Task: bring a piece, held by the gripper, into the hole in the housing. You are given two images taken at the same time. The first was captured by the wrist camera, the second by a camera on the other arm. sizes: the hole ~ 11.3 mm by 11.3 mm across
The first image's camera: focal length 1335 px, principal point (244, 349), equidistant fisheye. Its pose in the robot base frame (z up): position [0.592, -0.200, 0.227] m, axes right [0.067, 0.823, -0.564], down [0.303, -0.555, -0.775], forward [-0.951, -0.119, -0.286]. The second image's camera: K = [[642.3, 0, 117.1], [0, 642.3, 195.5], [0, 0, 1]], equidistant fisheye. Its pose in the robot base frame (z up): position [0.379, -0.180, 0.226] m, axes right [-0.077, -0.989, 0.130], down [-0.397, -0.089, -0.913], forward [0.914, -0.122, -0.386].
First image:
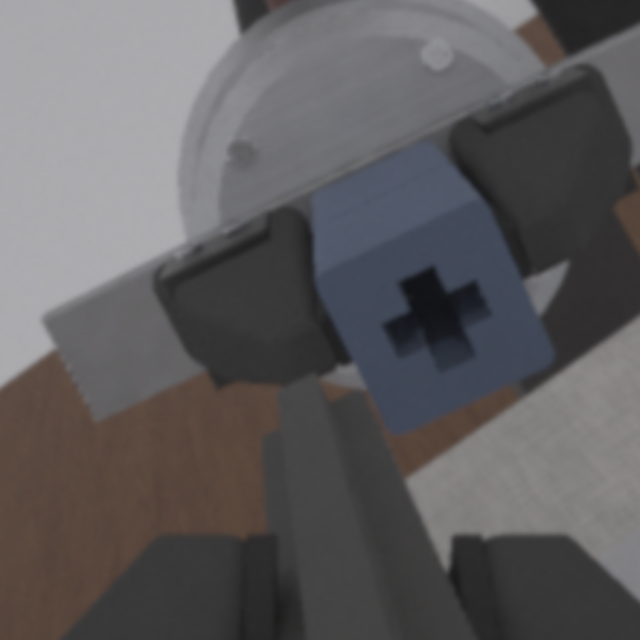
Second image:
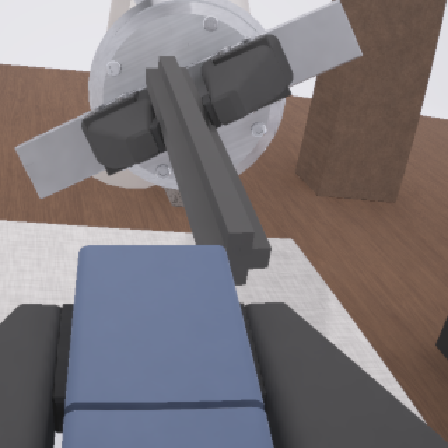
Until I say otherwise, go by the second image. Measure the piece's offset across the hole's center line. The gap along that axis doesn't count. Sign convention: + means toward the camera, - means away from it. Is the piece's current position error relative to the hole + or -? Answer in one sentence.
The error is -.
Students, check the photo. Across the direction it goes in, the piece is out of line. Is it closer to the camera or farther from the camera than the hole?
Farther
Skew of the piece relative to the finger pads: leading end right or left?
right
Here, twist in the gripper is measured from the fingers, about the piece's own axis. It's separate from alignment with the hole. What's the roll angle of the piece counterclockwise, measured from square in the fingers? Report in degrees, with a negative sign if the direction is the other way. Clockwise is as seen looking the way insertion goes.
27
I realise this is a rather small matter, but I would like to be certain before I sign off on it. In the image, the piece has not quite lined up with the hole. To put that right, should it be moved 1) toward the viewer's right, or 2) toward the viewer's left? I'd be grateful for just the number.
2
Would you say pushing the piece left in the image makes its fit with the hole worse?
No
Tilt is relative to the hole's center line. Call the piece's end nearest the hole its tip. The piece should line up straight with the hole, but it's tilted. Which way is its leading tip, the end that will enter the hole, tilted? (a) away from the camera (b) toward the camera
a
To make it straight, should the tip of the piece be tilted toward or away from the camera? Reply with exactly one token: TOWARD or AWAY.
TOWARD
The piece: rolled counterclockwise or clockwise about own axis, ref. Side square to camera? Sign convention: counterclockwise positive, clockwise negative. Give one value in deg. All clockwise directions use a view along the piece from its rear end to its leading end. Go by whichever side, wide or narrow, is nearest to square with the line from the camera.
23
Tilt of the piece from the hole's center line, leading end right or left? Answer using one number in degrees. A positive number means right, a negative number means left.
4
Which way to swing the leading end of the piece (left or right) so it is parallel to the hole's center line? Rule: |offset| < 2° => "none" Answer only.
left
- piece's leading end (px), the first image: (320, 430)
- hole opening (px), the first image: (437, 319)
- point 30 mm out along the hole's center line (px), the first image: (470, 403)
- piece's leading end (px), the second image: (237, 260)
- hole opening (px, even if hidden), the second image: (151, 304)
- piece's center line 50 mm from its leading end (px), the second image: (185, 125)
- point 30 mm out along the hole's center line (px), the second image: (143, 202)
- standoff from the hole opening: 13 mm
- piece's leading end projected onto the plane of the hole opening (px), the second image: (251, 311)
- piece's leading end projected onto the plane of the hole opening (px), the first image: (318, 391)
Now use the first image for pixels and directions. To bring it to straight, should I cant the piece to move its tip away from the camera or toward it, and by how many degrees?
Tip toward the camera, 5°
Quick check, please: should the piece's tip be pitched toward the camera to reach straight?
Yes
